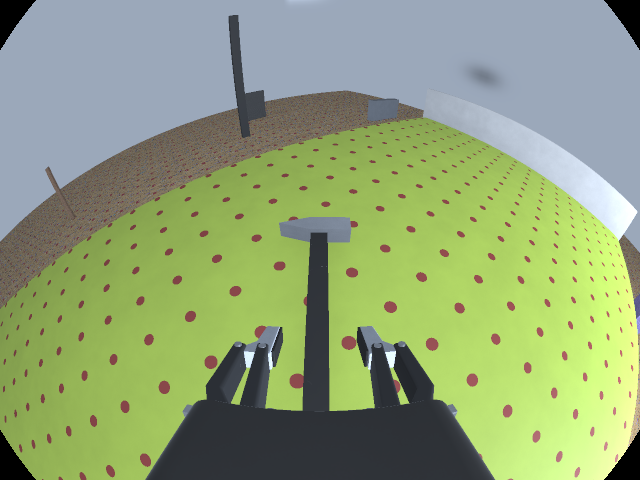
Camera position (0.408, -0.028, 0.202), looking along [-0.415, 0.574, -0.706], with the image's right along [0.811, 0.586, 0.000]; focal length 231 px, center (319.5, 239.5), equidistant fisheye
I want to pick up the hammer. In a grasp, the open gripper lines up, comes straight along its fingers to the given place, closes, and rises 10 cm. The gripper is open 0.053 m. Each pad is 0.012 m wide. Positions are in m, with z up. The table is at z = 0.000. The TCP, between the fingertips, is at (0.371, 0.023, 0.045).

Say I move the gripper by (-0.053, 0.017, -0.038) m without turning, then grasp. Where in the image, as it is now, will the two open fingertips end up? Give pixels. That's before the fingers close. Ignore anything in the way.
(258, 304) and (312, 305)

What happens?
A finger hits the hammer on the way in.

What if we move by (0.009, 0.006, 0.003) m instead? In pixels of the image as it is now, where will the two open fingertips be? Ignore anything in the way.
(297, 333) and (372, 331)

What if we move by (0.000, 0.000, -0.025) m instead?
(287, 345) and (352, 345)
